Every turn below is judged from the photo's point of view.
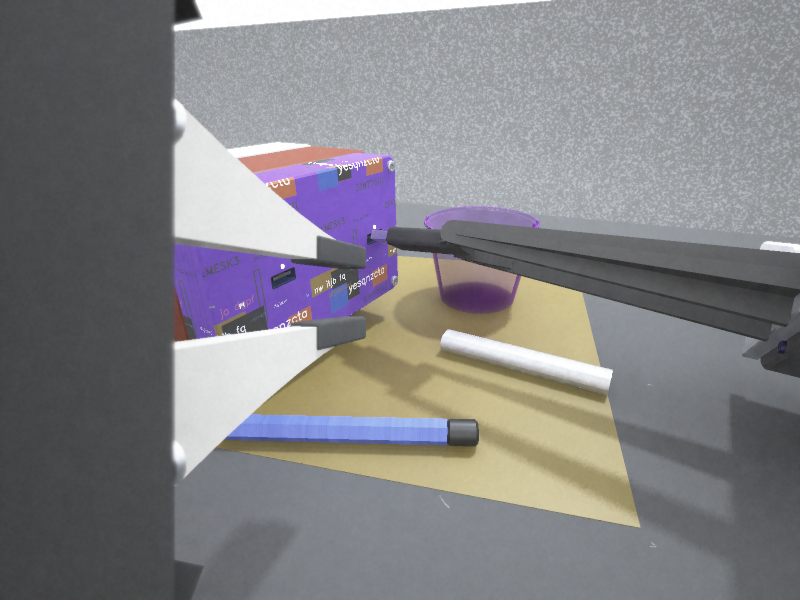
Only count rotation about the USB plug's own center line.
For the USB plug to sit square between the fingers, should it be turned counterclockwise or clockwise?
clockwise
